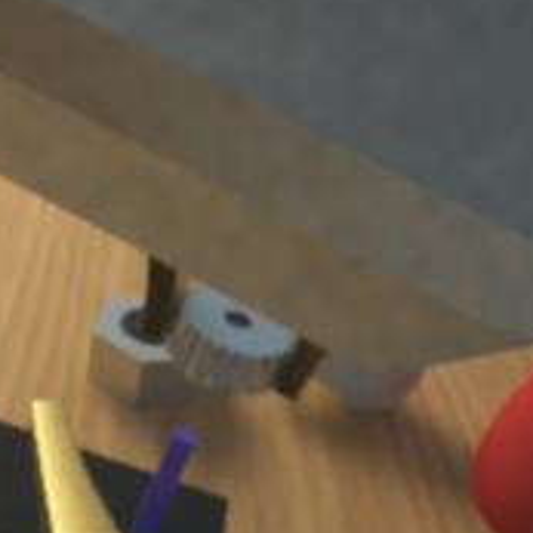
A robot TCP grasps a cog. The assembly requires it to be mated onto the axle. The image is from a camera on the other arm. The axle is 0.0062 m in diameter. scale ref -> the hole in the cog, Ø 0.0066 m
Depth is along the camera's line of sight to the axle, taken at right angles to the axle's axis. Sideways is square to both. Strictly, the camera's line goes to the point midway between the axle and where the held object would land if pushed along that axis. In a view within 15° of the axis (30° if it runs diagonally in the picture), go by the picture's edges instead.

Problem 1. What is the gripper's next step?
It's lined up and straight, so slide it straight on.
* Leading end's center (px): x=221, y=359
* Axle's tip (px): x=185, y=434
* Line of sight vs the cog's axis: 56.9 degrees
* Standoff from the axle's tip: 24.0 mm
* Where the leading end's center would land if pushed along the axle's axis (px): x=187, y=436
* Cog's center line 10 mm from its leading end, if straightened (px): x=236, y=324
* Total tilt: 0.8 degrees
